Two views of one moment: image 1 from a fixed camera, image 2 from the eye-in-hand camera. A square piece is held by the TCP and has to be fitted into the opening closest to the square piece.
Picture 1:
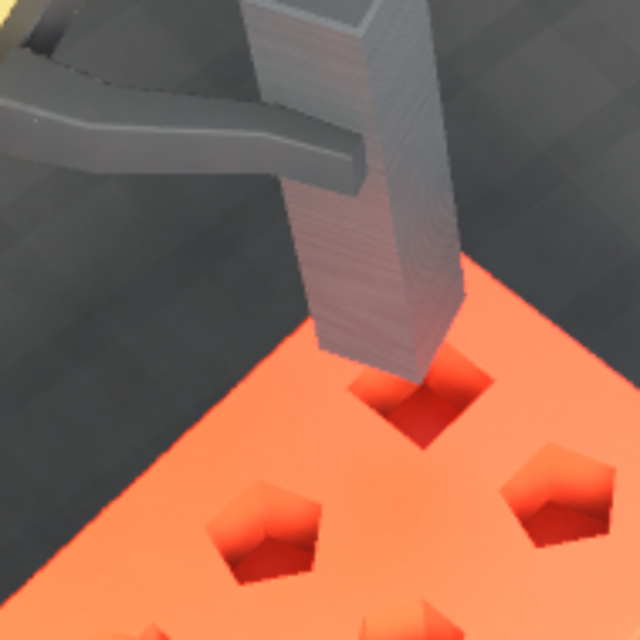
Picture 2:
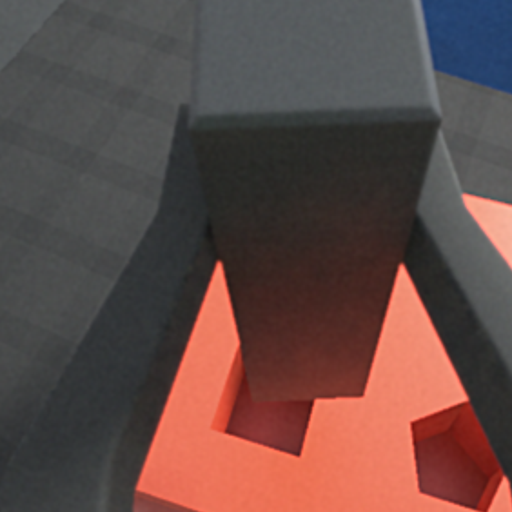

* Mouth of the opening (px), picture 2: (268, 396)
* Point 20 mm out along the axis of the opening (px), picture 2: (267, 371)
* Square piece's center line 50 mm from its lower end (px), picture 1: (367, 182)
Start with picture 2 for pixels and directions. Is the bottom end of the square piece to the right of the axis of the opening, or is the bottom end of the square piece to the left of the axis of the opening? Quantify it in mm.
Right, 8.8 mm
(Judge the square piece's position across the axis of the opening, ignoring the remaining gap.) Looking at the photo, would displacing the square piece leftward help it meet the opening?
Yes
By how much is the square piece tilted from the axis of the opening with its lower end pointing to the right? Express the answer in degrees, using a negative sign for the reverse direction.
+1
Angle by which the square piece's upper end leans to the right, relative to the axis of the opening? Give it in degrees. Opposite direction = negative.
-1
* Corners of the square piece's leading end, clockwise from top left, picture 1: (368, 270), (461, 301), (418, 382), (325, 350)
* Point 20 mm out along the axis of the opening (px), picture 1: (416, 339)
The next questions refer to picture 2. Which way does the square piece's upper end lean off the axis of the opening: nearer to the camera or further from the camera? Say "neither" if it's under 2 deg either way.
Nearer
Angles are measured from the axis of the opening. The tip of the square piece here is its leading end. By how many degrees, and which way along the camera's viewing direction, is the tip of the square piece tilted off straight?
4° away from the camera
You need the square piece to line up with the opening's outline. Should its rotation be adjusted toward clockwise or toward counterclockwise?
It should be adjusted toward clockwise.
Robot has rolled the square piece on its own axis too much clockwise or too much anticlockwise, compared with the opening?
anticlockwise
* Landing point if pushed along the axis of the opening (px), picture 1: (402, 414)
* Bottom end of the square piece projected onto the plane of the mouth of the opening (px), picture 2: (301, 397)
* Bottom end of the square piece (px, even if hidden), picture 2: (305, 345)
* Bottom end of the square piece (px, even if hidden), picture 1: (393, 325)
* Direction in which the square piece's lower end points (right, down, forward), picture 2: [0.03, 0.57, 0.82]
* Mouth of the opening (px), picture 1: (420, 384)
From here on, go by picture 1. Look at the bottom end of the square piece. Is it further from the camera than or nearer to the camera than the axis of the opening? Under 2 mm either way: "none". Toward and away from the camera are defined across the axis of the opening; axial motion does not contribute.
Nearer
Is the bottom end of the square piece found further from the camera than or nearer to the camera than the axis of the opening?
Nearer
